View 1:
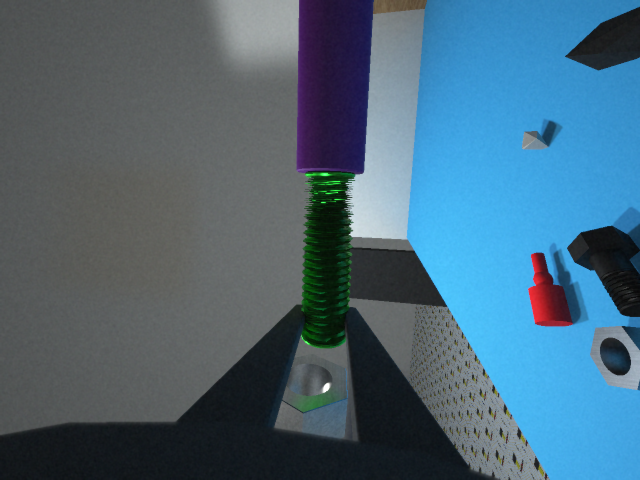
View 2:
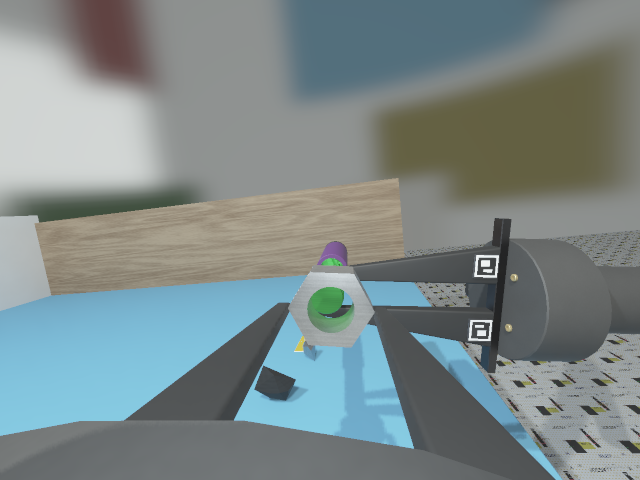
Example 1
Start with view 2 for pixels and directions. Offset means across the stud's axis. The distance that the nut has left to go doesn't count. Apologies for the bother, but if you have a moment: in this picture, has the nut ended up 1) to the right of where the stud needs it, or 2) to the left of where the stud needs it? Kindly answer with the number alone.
1
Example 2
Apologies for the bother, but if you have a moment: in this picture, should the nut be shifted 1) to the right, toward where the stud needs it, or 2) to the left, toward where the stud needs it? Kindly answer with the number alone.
2
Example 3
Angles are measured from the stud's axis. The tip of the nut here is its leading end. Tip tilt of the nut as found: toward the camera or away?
As found, the tip is tilted 2° away from the camera.
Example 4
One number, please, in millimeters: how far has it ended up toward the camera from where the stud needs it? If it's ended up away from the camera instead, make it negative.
+7.6 mm
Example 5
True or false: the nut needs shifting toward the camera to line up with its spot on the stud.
False
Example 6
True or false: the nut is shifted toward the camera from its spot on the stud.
True
